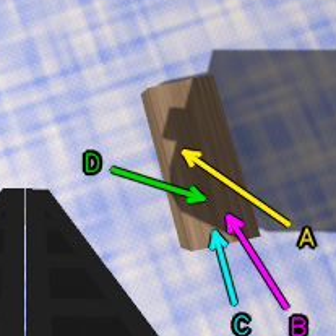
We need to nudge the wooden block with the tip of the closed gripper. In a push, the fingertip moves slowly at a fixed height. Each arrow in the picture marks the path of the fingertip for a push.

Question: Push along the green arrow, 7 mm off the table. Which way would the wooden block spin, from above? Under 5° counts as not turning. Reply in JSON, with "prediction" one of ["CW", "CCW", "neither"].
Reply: {"prediction": "CCW"}
